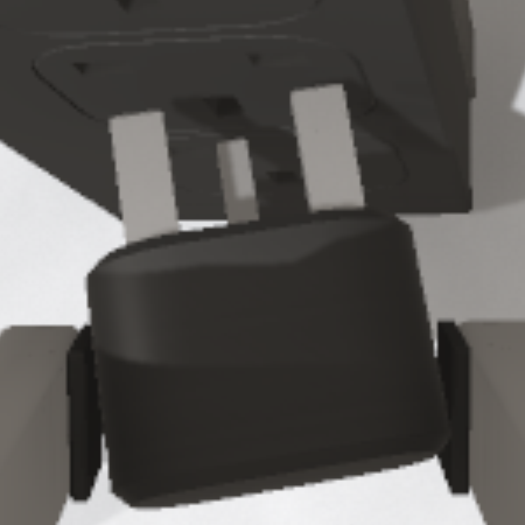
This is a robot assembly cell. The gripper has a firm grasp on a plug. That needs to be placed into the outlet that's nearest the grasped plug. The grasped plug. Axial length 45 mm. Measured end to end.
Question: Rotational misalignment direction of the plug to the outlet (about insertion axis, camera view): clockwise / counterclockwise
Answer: clockwise
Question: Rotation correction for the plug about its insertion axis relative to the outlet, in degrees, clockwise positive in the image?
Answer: -12
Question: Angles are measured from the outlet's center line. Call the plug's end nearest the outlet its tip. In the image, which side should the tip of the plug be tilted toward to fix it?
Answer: Right
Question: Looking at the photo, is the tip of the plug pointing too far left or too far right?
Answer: It's pointing too far left.
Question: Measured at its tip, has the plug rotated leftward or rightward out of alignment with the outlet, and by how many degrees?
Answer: Leftward, 10°
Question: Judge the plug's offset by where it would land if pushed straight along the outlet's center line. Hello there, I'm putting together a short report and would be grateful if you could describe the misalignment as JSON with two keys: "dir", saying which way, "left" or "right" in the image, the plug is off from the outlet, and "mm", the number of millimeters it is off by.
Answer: {"dir": "right", "mm": 2.6}
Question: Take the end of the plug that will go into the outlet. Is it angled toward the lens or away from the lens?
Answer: Away from the lens
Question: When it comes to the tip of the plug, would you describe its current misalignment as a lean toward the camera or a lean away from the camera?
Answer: Away
